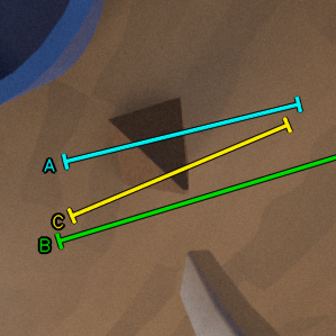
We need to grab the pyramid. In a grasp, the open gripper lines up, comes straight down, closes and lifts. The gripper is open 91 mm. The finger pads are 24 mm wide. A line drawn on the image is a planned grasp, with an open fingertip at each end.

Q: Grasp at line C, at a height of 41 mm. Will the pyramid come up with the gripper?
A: Yes
